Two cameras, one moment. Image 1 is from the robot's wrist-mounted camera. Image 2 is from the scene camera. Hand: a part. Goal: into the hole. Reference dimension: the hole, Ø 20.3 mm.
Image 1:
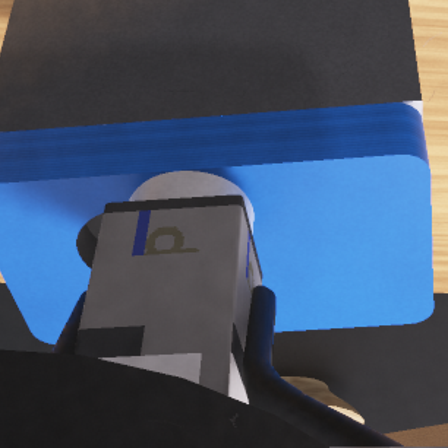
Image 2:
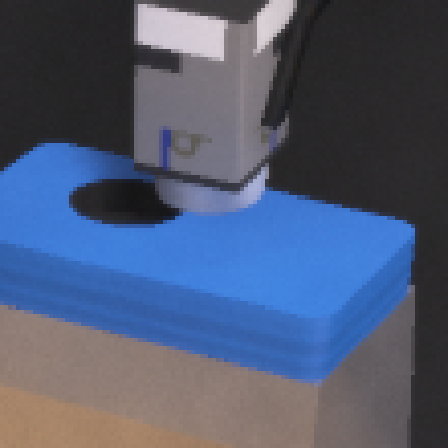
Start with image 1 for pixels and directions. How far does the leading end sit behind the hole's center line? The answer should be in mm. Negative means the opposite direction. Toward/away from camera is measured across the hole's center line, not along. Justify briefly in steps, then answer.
Image 1: leading end at (191, 207), hole at (139, 249)
Image 2: leading end at (209, 188), hole at (127, 202)
Let g be the gap along the axis, d the offset away from image 1's camera, and s the offset to the right in image 1
s ≈ 7.1 mm
In image 1 it looks -7.2 mm out along the axis: 0.8 g + 0.6 d - 0.02 s = -7.2
In image 2 it looks 3.0 mm out along the axis: 0.92 g - 0.29 d - 0.26 s = 3.0
Solving: g = 1.1 mm, d = -13.2 mm
=> -13.2
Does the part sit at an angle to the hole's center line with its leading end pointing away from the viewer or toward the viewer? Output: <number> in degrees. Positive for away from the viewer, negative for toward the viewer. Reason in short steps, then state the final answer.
If it were straight, the part would be seen about 50° from end-on
It's seen about 55° from end-on
Its tail end leans 55 - 50 = 5° away from the viewer, so its leading end points toward the viewer
=> -5
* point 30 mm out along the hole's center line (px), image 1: (104, 431)
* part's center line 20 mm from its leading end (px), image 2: (213, 79)
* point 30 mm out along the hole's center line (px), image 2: (138, 31)
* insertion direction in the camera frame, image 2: [-0.03, 0.79, 0.61]
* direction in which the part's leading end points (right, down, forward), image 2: [0.02, 0.75, 0.66]
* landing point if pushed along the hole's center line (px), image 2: (208, 194)
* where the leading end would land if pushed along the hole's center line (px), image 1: (192, 202)
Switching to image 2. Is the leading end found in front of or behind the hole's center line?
behind
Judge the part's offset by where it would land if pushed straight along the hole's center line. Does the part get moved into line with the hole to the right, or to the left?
left
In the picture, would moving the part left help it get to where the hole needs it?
Yes
